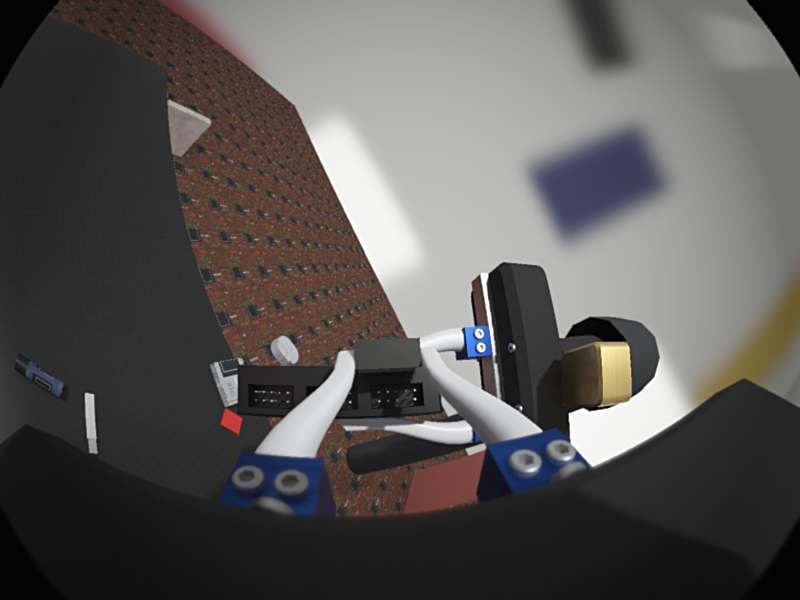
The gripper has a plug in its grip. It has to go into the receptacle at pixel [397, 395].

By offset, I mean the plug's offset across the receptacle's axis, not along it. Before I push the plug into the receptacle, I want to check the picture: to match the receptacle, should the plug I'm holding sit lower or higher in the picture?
lower
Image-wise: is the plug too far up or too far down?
Too far up
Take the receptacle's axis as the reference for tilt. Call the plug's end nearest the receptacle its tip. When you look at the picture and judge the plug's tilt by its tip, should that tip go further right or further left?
The tip should go further right.
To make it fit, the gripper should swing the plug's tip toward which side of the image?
Right
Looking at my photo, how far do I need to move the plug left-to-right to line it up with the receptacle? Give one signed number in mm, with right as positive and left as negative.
+6.2 mm
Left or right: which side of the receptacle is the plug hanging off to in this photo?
left
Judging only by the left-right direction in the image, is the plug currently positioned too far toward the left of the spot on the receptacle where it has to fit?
Yes
